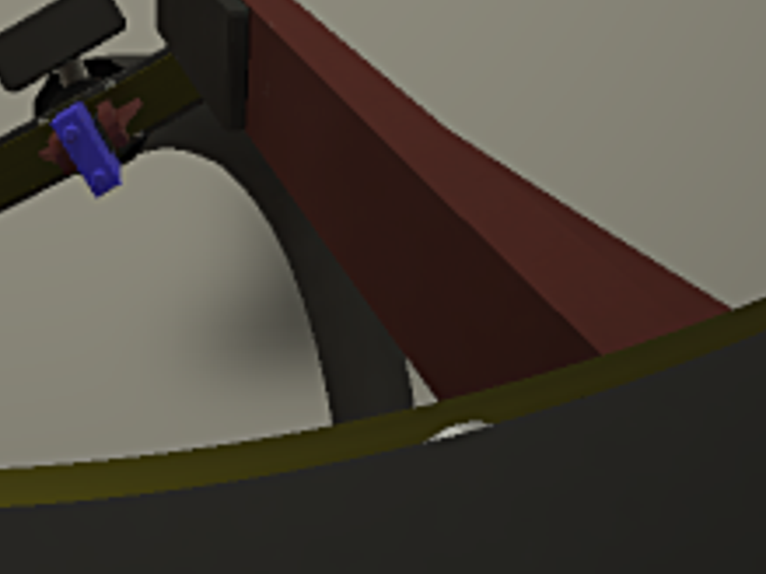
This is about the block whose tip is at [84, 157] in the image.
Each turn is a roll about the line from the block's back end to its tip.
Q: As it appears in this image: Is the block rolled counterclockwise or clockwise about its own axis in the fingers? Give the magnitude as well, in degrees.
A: Counterclockwise, 2°
